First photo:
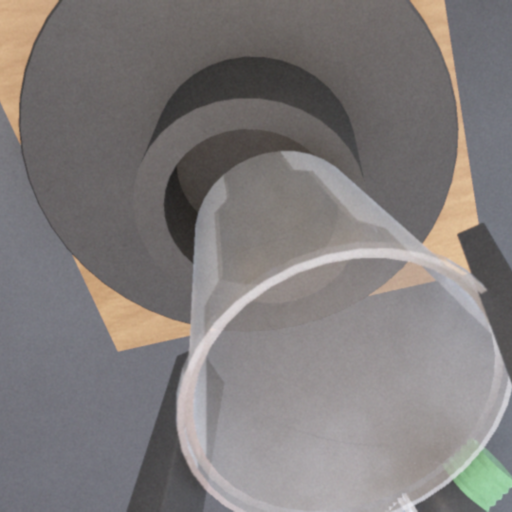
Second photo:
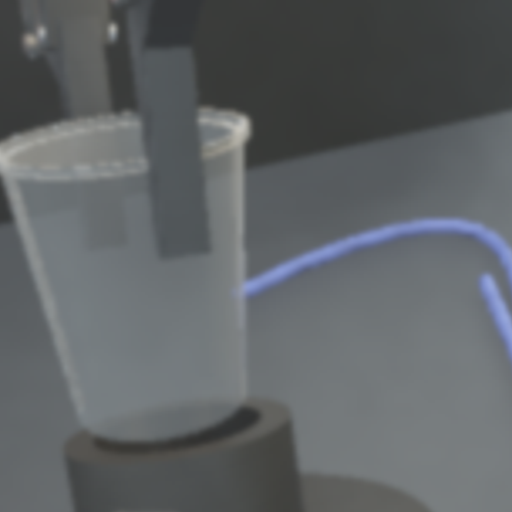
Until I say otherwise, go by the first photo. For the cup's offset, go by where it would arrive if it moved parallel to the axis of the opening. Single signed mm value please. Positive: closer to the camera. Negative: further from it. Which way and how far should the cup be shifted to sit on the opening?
0.7
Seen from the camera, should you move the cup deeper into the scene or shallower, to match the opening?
Shallower
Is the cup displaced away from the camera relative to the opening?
Yes
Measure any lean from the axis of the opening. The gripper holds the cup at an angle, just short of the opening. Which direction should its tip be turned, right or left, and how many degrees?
Right, 11 degrees
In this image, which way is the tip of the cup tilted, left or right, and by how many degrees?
Left, 11 degrees
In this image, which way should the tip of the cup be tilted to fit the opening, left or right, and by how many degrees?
Right, 11 degrees
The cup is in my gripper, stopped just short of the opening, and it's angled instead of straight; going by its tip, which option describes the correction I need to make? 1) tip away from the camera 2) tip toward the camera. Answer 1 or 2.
2
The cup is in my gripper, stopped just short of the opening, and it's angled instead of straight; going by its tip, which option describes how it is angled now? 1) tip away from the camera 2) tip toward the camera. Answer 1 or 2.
1
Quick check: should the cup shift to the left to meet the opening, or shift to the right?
It should shift to the left.
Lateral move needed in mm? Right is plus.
-6.9 mm
